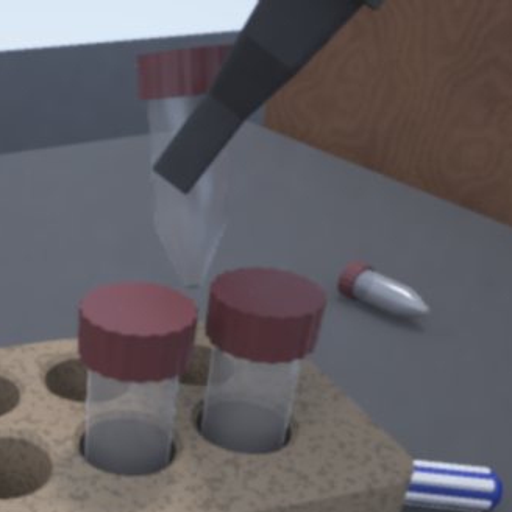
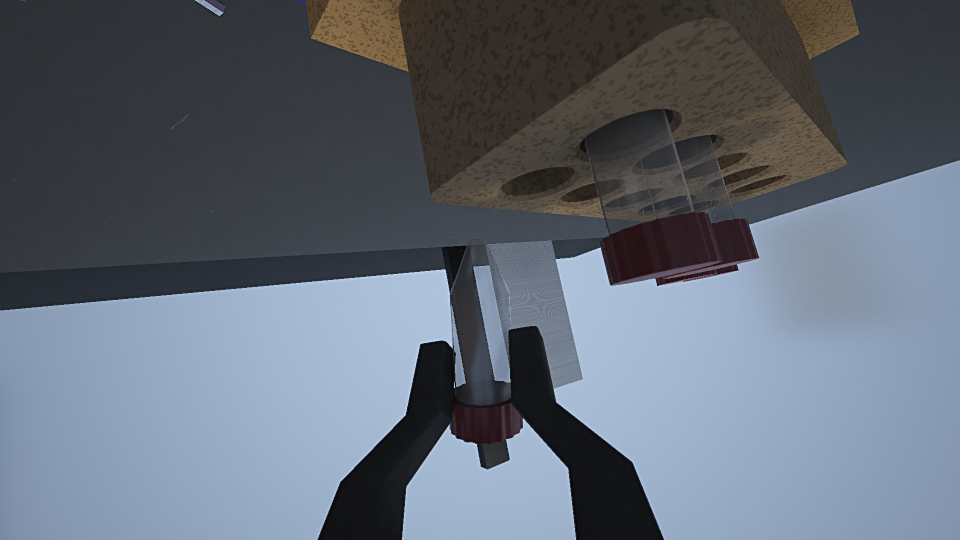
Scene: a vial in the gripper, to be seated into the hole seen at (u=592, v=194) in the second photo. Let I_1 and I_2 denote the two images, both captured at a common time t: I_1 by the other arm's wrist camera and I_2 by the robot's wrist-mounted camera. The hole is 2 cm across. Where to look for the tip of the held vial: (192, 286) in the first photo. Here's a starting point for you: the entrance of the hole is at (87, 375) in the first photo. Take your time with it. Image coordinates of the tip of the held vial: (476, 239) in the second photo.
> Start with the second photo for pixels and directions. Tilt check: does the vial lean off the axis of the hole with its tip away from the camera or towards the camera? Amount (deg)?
11 degrees towards
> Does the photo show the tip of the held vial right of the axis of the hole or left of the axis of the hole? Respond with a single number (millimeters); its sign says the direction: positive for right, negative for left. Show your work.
Tip at (476, 239), hole at (592, 194)
Gap along the axis ≈ 9.0 mm
Pushed straight in, it lands at (471, 209)
Its miss has a component of 122.1 px left
Scale that way ≈ 3.35 px/mm
Offset = 122.1 / 3.35 = 36.4 mm
Answer: -36.4
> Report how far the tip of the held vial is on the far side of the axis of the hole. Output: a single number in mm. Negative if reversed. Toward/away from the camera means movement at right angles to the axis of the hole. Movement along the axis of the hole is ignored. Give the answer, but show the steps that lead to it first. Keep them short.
The second photo: tip at (476, 239), hole at (592, 194)
The first photo: tip at (192, 286), hole at (87, 375)
Let g be the gap along the axis, d the offset away from the second photo's camera, and s the offset to the right in the second photo
s ≈ -36.5 mm
In the second photo it looks 3.3 mm out along the axis: 0.96 g + 0.27 d + 0.04 s = 3.3
In the first photo it looks 25.5 mm across the axis (right is positive): -0.95 d - 0.32 s = 25.5
Solving: g = 9.0 mm, d = -14.5 mm
Answer: -14.5
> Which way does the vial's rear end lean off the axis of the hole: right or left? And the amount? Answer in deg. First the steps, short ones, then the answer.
Tip at (476, 239)
50 mm back along its center line: (485, 409)
If it were straight, that would be at (511, 418)
The difference has a component of 30.5 px left
At about 3.5 px/mm, that's 30.5 / 3.5 = 8.7 mm
Its rear end leans asin(8.7 / 50) = 10° that way, so its tip points right
Answer: 10 degrees left
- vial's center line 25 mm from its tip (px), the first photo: (189, 185)
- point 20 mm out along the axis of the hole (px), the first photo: (91, 296)
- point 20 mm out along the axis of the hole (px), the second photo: (608, 255)
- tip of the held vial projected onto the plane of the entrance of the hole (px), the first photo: (189, 318)
